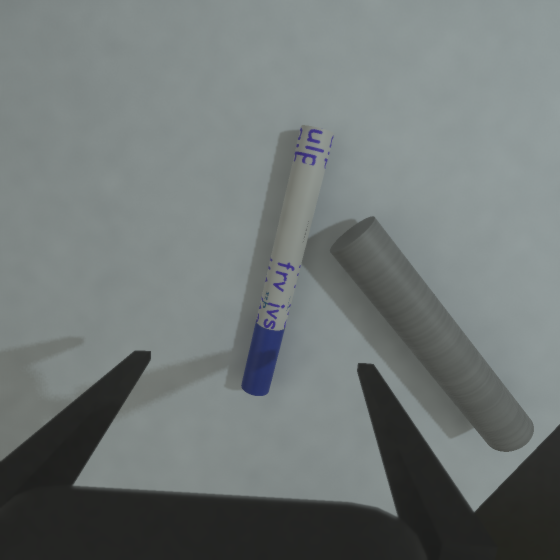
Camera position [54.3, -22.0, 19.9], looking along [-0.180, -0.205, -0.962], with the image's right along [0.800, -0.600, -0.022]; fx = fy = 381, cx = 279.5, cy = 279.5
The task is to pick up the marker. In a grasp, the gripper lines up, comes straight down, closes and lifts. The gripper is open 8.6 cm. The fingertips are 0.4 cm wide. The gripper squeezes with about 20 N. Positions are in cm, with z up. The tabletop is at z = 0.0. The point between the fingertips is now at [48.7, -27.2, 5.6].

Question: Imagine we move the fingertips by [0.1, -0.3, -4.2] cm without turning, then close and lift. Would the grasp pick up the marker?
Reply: No

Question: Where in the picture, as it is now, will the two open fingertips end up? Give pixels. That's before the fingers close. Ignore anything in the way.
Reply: [183, 320] and [348, 329]

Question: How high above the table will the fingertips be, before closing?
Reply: 1.4 cm
